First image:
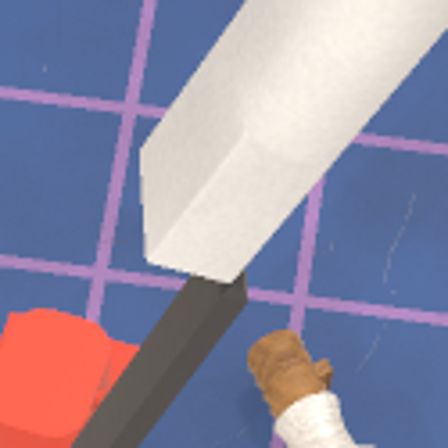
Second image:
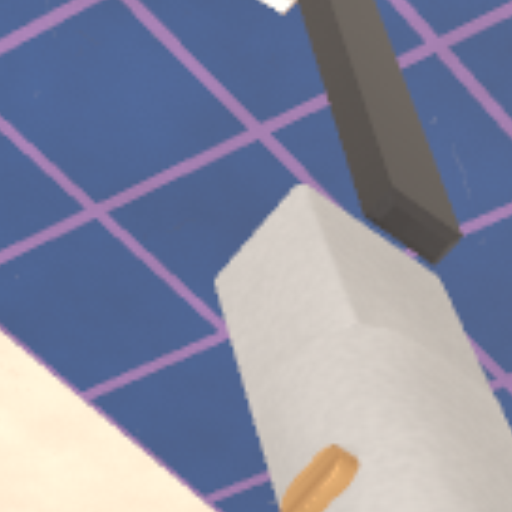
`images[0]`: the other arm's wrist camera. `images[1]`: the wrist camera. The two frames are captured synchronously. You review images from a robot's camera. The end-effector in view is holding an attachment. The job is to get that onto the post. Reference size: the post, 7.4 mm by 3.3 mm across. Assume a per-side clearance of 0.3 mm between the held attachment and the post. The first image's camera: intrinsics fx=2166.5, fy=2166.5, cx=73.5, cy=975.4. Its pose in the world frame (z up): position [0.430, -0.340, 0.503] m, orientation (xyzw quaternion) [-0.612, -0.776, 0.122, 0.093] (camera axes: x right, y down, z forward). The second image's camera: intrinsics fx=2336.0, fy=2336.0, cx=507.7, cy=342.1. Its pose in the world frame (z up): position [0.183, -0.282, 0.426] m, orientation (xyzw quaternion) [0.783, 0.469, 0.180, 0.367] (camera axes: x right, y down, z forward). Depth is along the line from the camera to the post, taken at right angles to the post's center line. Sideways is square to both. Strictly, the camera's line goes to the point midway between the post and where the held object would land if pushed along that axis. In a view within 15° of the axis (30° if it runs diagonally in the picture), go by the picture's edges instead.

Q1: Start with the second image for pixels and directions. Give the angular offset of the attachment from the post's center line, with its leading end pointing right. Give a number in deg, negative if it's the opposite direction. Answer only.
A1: -3
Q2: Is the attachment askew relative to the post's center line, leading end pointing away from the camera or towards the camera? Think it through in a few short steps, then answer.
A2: If it were straight, the attachment would be seen about 31° from end-on
It's seen about 30° from end-on
Its rear end leans 31 - 30 = 1° towards the camera, so its leading end points away from the camera
Final answer: away
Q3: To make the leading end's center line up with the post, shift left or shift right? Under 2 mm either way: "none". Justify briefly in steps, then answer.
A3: Leading end at (328,281), post at (415,232)
Gap along the axis ≈ 1.8 mm
Pushed straight on, it lands at (325,269)
Its miss has a component of 96.9 px left
Scale that way ≈ 13.14 px/mm
Offset = 96.9 / 13.14 = 7.4 mm
Final answer: right
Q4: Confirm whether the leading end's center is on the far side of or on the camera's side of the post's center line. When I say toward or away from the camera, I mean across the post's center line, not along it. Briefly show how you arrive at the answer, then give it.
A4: The second image: leading end at (328,281), post at (415,232)
The first image: leading end at (185,217), post at (235,265)
Let g be the gap along the axis, d the offset away from the second image's camera, and s the offset to the right in the second image
s ≈ -7.4 mm
In the second image it looks 1.4 mm out along the axis: 0.51 g + 0.86 d + 0.03 s = 1.4
In the first image it looks 0.7 mm out along the axis: 0.7 g - 0.72 d - 0.01 s = 0.7
Solving: g = 1.8 mm, d = 0.8 mm
Final answer: far side
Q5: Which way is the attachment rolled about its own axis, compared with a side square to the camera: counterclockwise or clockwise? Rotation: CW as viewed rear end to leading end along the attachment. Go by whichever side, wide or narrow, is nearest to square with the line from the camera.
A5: counterclockwise
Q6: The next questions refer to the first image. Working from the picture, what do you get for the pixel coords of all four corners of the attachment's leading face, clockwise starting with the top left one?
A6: (137,147), (223,171), (232,286), (144,264)
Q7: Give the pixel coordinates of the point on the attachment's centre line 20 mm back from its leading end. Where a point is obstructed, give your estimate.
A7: (278,97)
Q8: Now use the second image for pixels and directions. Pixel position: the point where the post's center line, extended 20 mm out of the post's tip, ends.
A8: (463,372)
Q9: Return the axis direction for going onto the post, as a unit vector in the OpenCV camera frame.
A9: [-0.20, -0.53, 0.83]
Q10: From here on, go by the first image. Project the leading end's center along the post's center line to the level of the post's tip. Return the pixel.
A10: (178,226)
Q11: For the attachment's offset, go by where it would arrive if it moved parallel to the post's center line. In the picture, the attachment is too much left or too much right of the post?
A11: Too much left
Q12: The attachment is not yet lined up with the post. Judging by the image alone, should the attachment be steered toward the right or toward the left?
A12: Toward the right
